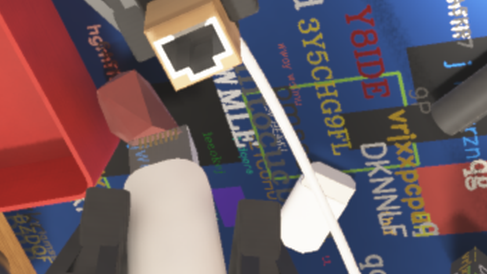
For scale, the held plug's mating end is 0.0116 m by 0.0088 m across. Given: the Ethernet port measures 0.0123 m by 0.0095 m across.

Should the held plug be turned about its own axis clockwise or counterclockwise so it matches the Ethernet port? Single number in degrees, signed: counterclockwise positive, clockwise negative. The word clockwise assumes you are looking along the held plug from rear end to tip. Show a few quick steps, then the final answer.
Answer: Across its tip, its midline runs from (133, 154) to (191, 137)
Matched to the Ethernet port, that would run from (135, 158) to (190, 133)
So it's rolled about 9° clockwise
Final answer: 9
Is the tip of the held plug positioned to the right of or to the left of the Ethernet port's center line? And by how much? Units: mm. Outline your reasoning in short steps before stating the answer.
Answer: Tip at (162, 146), Ethernet port at (193, 48)
Gap along the axis ≈ 28.5 mm
Pushed straight in, it lands at (167, 79)
Its miss has a component of 24.6 px left
Scale that way ≈ 4.67 px/mm
Offset = 24.6 / 4.67 = 5.3 mm
Final answer: 5.3 mm left
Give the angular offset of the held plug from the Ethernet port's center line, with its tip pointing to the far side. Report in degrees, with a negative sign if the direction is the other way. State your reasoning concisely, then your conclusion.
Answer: Tip at (162, 146)
30 mm back along its center line: (174, 245)
If it were straight, that would be at (156, 238)
The difference has a component of 6.7 px to the far side
At about 4.88 px/mm, that's 6.7 / 4.88 = 1.4 mm
Its rear end leans asin(1.4 / 30) = 3° that way, so its tip points to the near side
Final answer: -3
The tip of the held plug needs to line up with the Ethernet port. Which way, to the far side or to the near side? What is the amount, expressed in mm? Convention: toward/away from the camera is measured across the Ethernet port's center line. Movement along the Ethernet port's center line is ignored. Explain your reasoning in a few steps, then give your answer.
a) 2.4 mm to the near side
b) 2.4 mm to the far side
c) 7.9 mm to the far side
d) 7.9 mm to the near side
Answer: Tip at (162, 146), Ethernet port at (193, 48)
Gap along the axis ≈ 28.5 mm
Pushed straight in, it lands at (167, 79)
Its miss has a component of 33.3 px to the far side
Scale that way ≈ 4.24 px/mm
Offset = 33.3 / 4.24 = 7.9 mm
Final answer: d
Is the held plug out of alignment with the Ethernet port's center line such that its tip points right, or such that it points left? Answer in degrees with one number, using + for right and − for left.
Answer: -6
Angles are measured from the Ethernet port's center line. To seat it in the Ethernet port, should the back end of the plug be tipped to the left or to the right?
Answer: left
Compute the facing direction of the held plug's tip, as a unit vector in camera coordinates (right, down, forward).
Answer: [-0.17, -0.60, 0.78]
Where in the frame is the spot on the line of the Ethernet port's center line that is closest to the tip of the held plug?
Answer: (192, 111)
